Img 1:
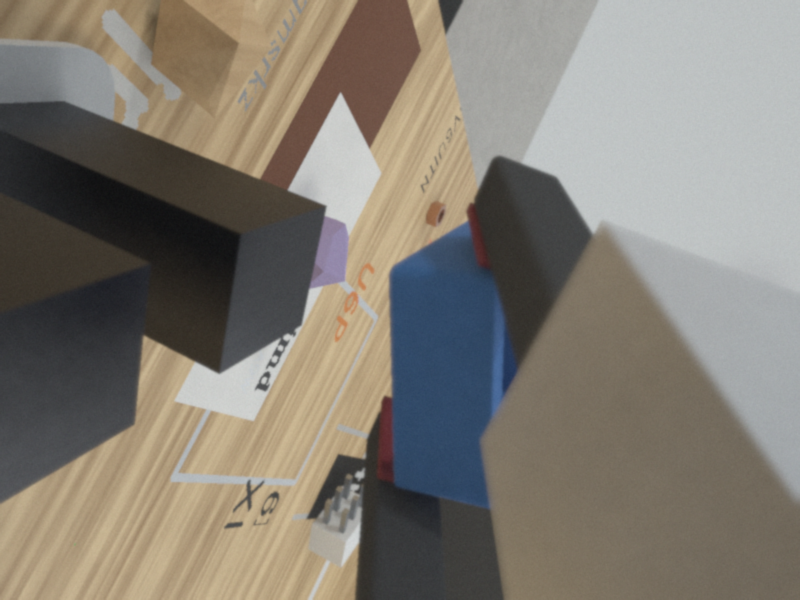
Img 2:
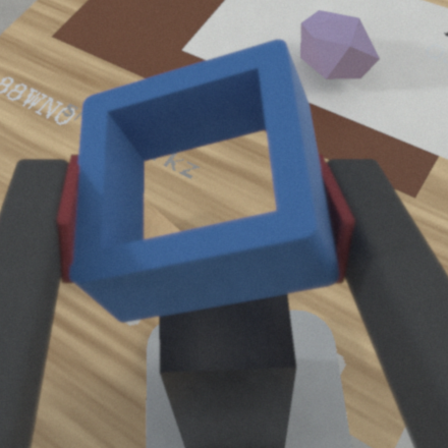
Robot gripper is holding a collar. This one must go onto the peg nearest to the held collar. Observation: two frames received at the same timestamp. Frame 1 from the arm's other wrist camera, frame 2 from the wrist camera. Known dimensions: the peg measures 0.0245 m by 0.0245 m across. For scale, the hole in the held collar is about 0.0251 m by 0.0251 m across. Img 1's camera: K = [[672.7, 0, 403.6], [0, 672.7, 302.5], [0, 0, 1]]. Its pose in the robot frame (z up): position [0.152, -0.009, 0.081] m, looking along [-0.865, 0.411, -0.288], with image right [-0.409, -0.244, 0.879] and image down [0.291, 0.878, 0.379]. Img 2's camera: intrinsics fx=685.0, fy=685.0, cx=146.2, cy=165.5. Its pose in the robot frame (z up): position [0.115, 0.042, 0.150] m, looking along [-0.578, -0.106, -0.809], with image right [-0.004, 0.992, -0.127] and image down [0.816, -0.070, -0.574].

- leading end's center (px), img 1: [434, 342]
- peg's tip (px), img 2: [223, 305]
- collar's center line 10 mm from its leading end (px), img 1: [494, 351]
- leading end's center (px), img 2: [215, 206]
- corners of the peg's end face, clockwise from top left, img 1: [241, 233], [327, 205], [301, 325], [219, 374]

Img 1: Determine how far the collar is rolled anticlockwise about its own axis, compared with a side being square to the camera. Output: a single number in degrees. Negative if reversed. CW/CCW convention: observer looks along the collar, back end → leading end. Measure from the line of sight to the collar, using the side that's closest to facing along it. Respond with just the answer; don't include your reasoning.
+23.4
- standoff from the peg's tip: 28 mm
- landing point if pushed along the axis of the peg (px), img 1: [291, 279]
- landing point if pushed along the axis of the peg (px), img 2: [222, 282]

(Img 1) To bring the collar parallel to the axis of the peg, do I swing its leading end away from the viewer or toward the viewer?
toward

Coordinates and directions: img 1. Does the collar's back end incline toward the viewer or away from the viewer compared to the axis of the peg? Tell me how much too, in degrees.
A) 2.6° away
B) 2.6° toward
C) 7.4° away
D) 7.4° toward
D
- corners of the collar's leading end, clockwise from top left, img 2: [121, 147], [308, 96], [342, 285], [115, 325]
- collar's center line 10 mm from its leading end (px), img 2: [193, 172]

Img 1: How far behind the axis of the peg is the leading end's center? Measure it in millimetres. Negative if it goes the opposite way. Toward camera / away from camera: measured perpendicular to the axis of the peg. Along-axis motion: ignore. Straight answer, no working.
+4

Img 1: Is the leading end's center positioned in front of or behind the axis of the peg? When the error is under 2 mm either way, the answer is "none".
behind
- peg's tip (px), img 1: [275, 286]
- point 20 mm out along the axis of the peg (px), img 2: [218, 256]

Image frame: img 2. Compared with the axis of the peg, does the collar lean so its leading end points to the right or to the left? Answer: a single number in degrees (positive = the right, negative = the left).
+16.5

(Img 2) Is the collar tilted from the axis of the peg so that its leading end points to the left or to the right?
right
